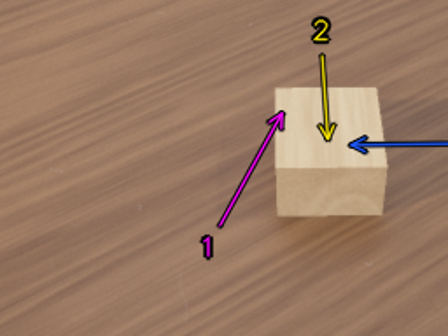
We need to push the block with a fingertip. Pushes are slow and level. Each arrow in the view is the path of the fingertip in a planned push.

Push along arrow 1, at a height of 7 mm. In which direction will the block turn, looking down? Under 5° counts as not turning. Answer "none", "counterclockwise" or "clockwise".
clockwise
